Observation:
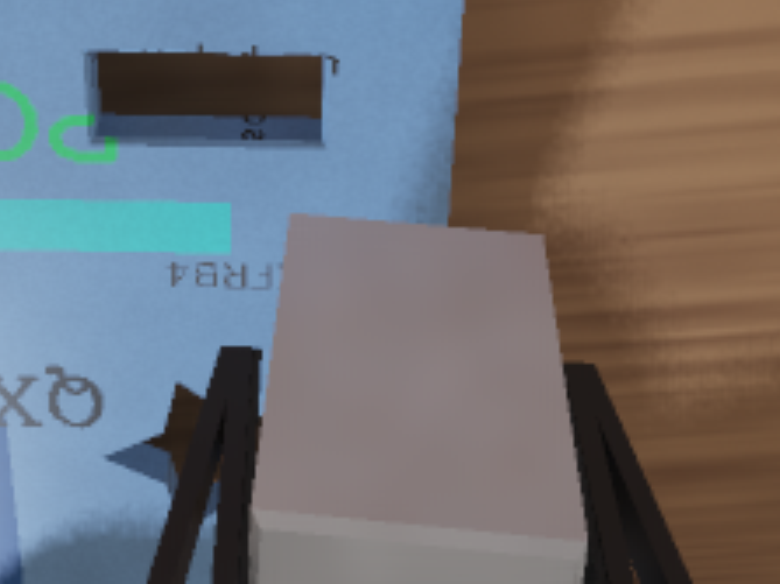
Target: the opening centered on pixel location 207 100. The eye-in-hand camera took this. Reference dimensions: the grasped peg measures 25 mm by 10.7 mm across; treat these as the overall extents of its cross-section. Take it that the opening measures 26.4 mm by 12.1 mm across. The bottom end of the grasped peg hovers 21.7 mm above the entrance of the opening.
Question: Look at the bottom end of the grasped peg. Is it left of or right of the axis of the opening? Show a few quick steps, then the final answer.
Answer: Leading end at (411, 263), opening at (207, 100)
Gap along the axis ≈ 21.7 mm
Pushed straight in, it lands at (401, 122)
Its miss has a component of 194.9 px right
Scale that way ≈ 8.72 px/mm
Offset = 194.9 / 8.72 = 22.4 mm
Answer: right
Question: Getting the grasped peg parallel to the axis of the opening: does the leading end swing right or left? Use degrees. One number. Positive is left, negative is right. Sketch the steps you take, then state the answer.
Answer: Leading end at (411, 263)
30 mm back along its center line: (412, 511)
If it were straight, that would be at (432, 543)
The difference has a component of 21.8 px left
At about 12.5 px/mm, that's 21.8 / 12.5 = 1.7 mm
Its rear end leans asin(1.7 / 30) = 3° that way, so its leading end points right
Answer: +3
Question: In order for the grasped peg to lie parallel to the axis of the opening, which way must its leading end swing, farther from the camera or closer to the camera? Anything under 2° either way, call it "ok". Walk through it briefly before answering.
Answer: If it were straight, the grasped peg would be seen about 45° from end-on
It's seen about 38° from end-on
Its rear end leans 45 - 38 = 7° closer to the camera, so its leading end points farther from the camera
Answer: closer
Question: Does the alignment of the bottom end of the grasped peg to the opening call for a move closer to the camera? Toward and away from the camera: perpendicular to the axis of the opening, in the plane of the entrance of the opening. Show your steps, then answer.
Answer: Leading end at (411, 263), opening at (207, 100)
Gap along the axis ≈ 21.7 mm
Pushed straight in, it lands at (401, 122)
Its miss has a component of 16.9 px farther from the camera
Scale that way ≈ 7.04 px/mm
Offset = 16.9 / 7.04 = 2.4 mm
Answer: yes
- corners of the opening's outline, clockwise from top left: (88, 54), (323, 58), (321, 144), (94, 140)
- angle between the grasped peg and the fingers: 5°
